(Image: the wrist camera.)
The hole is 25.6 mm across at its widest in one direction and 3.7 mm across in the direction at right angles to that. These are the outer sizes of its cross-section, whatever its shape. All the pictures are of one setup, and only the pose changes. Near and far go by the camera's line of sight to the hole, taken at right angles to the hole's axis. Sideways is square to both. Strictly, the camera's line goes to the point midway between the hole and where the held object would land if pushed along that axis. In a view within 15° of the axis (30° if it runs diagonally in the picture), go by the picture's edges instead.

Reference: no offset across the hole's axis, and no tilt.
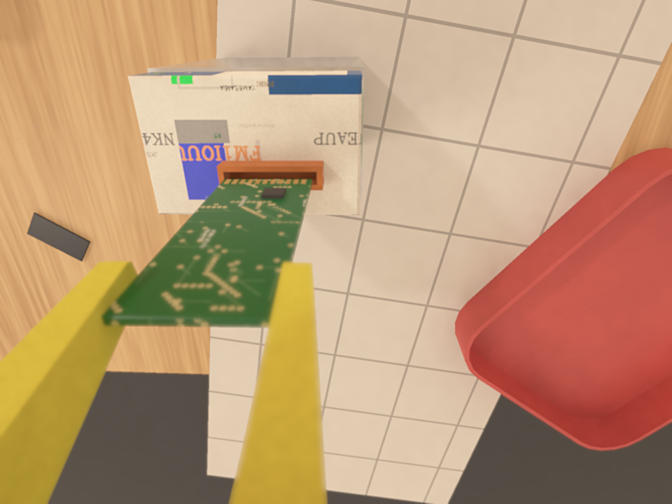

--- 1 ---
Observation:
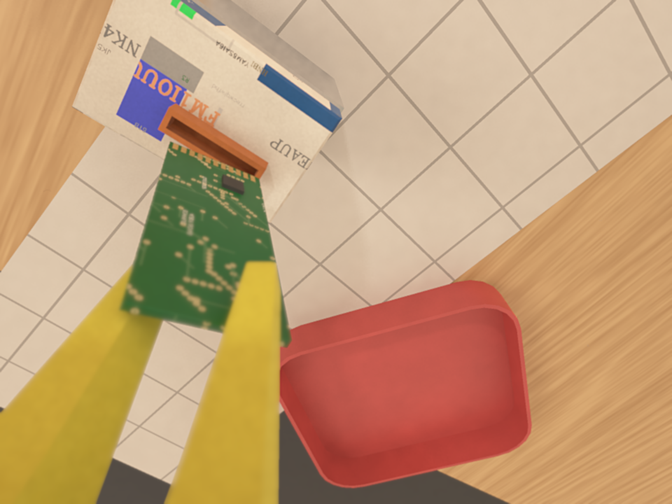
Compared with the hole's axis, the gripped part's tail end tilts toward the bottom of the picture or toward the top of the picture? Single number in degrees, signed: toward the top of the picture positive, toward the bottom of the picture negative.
-5

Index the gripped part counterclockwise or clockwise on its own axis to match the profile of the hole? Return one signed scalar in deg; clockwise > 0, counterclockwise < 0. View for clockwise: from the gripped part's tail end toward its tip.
6

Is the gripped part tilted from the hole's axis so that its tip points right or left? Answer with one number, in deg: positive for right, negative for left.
-11

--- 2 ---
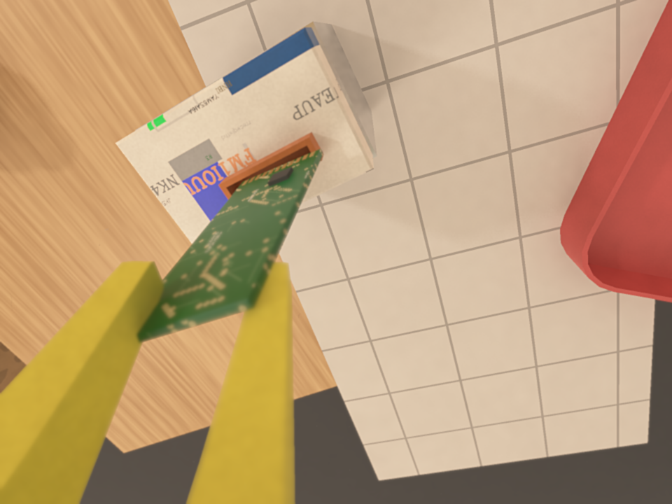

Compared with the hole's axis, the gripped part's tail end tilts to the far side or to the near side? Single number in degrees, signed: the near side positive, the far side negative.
-5

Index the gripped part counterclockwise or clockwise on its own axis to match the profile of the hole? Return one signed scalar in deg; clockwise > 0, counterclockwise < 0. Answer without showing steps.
-3

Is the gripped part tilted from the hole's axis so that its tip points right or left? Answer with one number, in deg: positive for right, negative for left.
1

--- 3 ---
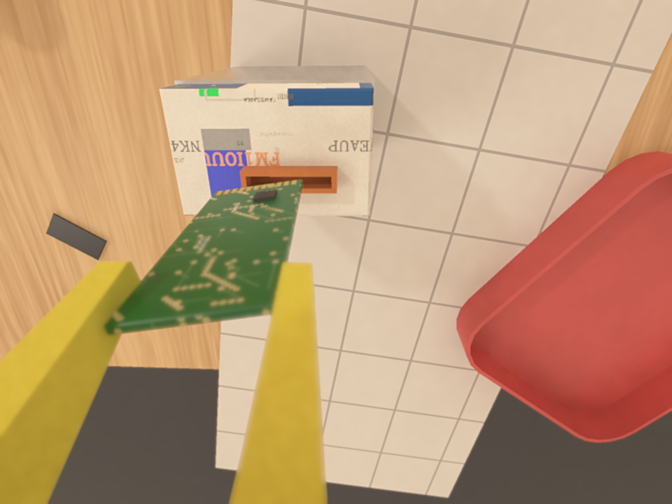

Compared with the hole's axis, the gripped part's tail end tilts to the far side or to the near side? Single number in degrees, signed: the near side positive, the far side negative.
3

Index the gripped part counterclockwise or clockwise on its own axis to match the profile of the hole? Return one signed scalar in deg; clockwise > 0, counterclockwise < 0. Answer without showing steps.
8

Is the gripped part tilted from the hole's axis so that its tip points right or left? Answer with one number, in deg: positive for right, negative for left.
-1

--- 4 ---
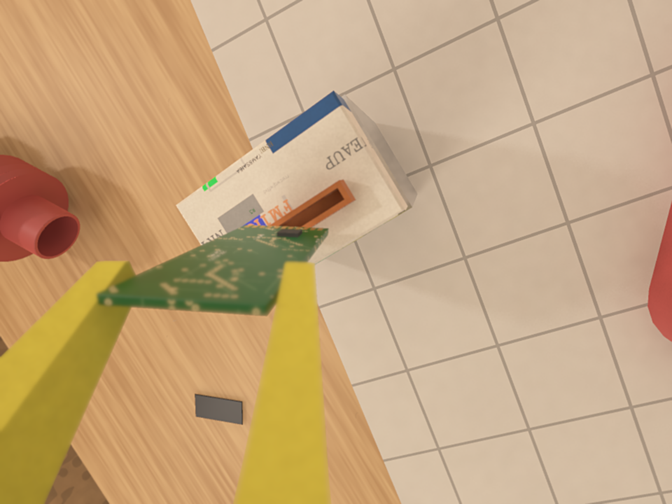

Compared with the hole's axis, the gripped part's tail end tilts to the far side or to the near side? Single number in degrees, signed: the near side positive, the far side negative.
5

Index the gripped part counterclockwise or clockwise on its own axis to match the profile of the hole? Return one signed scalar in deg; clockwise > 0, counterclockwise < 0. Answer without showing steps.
-34

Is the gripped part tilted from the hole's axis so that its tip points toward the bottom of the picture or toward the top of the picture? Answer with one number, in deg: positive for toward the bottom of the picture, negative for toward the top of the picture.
-3

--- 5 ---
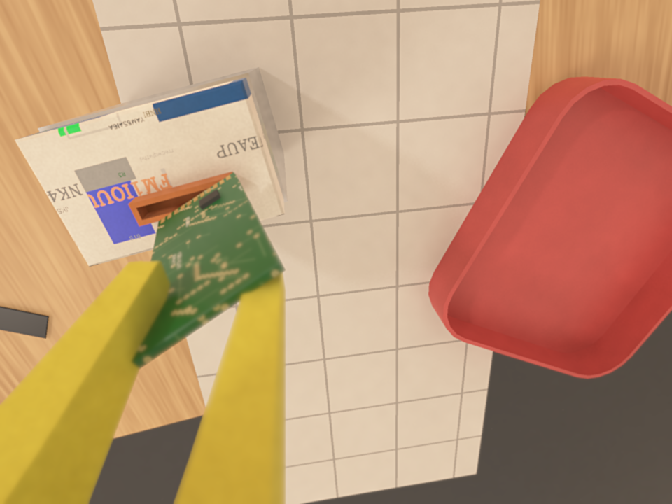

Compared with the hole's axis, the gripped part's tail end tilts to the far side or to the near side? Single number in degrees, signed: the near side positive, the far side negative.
8

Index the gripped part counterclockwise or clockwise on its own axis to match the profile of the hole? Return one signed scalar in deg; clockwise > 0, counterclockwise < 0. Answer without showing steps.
16

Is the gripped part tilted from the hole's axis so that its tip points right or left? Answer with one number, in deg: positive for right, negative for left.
-8

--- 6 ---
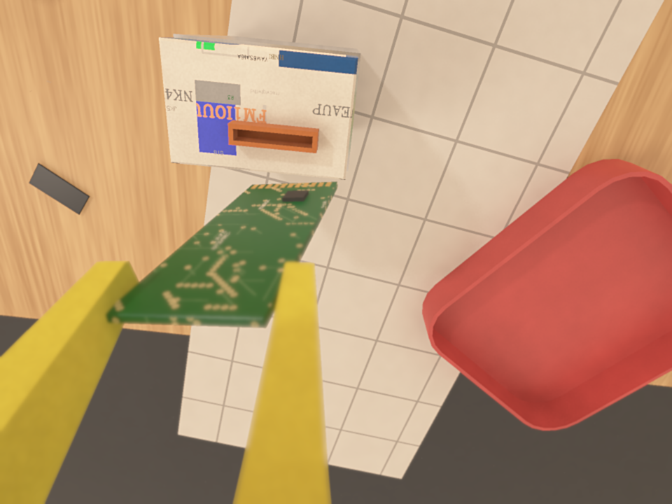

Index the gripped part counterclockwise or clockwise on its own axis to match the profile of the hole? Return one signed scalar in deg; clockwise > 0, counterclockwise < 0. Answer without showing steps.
10

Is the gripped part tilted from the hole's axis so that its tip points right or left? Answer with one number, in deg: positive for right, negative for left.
7

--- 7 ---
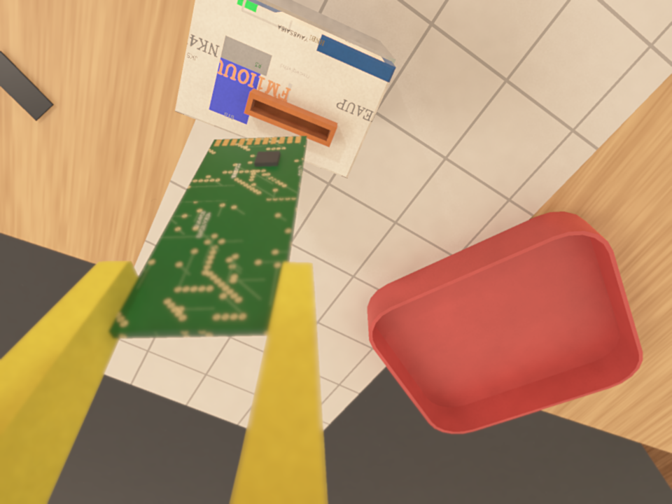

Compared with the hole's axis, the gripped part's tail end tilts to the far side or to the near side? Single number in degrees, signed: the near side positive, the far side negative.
-7

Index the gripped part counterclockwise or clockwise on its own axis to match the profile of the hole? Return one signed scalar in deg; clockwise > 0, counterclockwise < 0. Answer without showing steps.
24

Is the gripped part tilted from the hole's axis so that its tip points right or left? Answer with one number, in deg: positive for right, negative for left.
-5
